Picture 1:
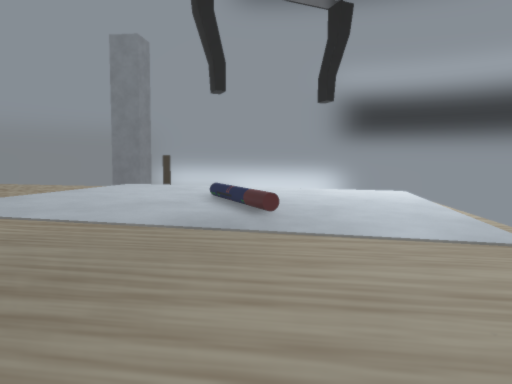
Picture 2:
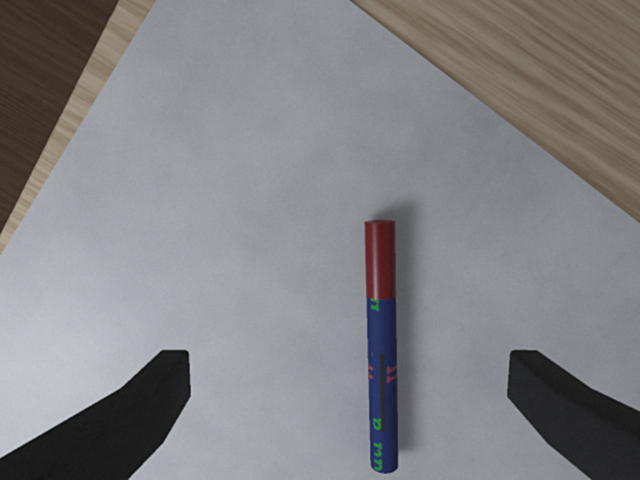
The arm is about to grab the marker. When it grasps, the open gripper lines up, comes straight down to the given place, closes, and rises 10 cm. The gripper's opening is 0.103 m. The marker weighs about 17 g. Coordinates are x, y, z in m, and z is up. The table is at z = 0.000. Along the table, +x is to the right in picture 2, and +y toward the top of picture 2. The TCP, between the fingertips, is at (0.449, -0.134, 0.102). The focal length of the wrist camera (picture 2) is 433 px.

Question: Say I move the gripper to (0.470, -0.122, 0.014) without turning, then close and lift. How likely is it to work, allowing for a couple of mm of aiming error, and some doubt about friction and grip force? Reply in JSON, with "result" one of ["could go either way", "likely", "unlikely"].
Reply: {"result": "could go either way"}
